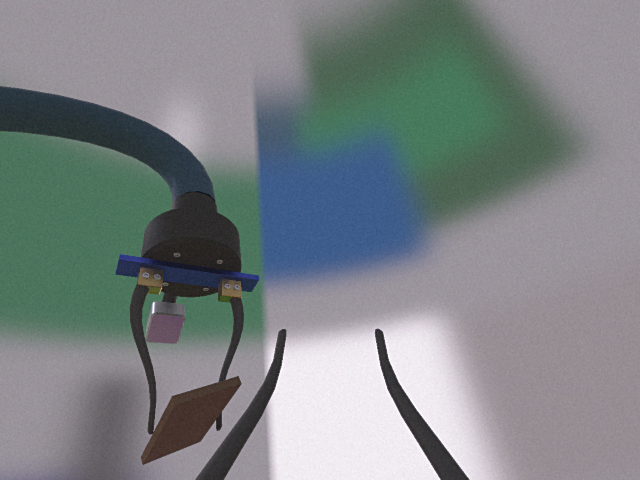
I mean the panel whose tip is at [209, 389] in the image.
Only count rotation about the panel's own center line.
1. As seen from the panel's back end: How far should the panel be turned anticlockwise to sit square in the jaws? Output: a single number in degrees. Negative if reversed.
18

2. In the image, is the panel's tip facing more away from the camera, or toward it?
Toward

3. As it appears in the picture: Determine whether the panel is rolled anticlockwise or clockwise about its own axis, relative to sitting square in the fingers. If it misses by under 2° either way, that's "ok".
Anticlockwise
